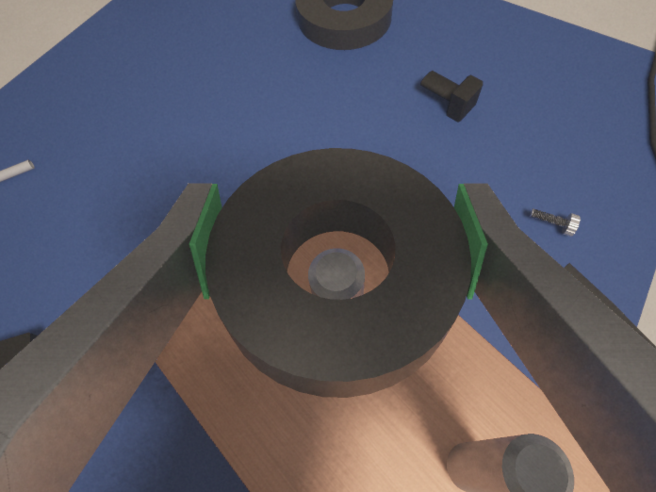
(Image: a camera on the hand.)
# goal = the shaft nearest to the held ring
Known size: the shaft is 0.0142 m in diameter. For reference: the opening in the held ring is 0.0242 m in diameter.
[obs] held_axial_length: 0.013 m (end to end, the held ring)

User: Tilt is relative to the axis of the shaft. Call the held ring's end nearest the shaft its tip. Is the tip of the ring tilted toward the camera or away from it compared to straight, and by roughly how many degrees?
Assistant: Toward the camera, 5°

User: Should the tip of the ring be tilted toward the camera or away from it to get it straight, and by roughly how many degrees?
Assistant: Away from the camera, 5°

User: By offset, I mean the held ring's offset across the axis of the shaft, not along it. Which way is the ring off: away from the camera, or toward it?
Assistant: toward

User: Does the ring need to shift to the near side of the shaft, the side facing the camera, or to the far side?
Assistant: far

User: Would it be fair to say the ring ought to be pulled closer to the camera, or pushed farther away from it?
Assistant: pushed

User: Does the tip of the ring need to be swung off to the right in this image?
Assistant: Yes.
